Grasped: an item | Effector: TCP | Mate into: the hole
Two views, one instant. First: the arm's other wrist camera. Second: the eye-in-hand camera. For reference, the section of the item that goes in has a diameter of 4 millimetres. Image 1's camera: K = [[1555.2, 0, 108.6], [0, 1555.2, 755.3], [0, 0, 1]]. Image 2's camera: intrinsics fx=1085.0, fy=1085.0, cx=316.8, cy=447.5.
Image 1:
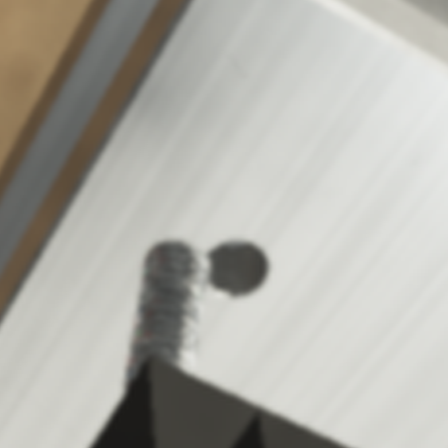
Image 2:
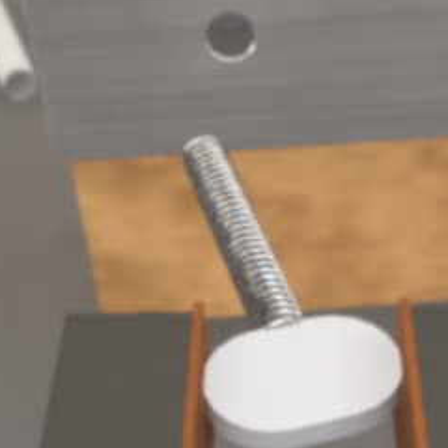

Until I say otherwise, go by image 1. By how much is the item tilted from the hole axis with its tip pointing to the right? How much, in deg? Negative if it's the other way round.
+7.4

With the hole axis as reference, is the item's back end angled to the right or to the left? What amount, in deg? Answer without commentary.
7.4° left

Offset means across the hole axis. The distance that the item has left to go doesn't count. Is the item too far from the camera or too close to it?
Too close to the camera, by 6.4 mm.

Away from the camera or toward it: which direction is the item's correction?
Away from the camera.

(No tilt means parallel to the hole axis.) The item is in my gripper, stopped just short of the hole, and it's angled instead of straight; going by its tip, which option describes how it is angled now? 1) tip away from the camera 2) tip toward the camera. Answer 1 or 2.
2

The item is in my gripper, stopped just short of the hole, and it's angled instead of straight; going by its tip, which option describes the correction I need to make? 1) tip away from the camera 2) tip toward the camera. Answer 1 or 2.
1
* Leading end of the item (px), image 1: (176, 261)
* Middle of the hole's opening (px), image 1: (235, 269)
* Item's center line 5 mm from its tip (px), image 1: (166, 323)
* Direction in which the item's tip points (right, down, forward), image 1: [0.14, -0.87, 0.47]
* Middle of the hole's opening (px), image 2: (230, 37)
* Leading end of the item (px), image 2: (202, 153)
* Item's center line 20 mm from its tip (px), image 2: (265, 296)
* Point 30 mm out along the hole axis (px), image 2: (252, 243)
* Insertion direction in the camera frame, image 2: [-0.10, -0.74, 0.66]
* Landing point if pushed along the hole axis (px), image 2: (199, 104)
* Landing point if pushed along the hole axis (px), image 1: (176, 185)

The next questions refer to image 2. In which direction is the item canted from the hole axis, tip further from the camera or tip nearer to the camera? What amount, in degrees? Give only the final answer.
1.1° nearer
